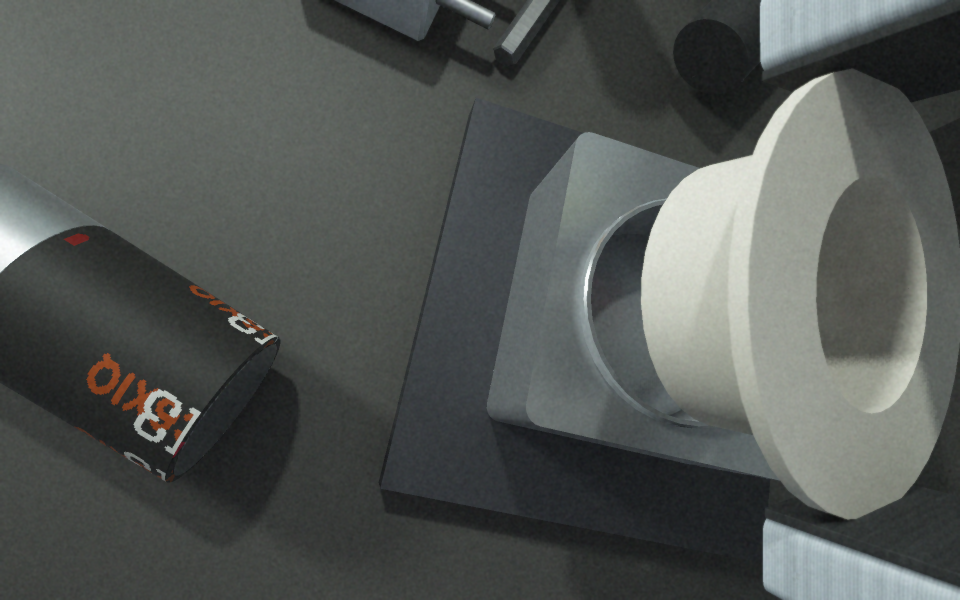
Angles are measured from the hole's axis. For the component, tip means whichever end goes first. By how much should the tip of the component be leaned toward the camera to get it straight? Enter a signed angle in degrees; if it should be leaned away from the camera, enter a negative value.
-16.1°
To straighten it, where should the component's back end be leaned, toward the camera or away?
It should be leaned toward the camera.
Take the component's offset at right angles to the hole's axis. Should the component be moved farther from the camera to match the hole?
Yes
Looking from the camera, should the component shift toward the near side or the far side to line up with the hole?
Far side
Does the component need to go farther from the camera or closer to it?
Farther from the camera, by 10 mm.
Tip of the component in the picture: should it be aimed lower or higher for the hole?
lower
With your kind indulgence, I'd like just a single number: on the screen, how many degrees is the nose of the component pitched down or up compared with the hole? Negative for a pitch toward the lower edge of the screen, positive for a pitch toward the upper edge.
+14.4°
